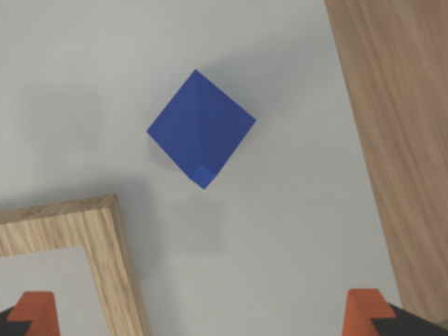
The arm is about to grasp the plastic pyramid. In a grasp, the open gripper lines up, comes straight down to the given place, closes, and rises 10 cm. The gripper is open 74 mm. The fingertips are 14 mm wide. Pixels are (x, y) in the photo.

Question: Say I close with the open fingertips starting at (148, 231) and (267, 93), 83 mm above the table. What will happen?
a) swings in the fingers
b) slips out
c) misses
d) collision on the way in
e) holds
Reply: e
